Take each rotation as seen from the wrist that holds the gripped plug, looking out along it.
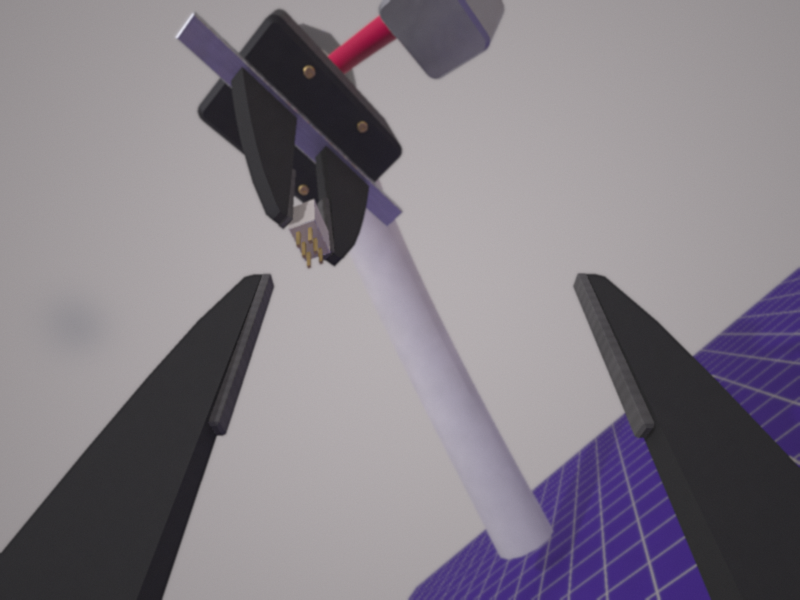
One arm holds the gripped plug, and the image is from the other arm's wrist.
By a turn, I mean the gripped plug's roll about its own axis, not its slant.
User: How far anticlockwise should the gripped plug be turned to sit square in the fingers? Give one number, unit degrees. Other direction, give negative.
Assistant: -26
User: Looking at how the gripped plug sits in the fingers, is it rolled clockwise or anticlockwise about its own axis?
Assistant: anticlockwise
